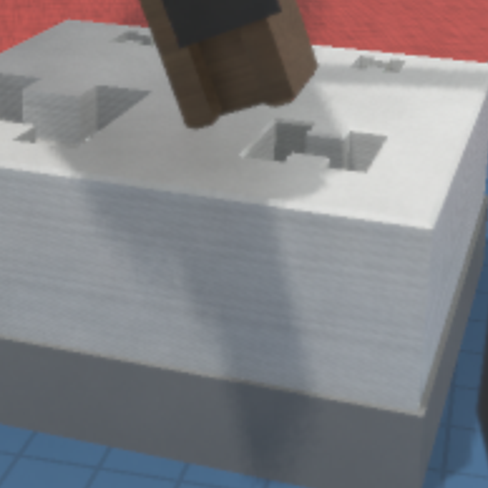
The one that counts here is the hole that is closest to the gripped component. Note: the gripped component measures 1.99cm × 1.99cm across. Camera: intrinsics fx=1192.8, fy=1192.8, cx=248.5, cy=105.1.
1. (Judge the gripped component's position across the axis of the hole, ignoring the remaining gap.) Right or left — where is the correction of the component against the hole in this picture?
Right
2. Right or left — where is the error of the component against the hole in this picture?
Left
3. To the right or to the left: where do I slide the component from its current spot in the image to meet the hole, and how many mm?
To the right, 11.2 mm
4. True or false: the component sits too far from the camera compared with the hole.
False
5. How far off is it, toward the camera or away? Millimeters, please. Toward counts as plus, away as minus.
+6.3 mm
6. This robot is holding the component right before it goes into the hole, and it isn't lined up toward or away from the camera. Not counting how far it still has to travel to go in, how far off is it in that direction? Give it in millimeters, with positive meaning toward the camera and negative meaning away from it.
+6.3 mm
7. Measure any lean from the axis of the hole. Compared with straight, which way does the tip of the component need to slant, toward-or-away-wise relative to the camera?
Away from the camera
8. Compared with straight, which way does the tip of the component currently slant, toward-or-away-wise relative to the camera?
Toward the camera
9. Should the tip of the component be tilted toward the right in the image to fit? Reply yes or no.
no
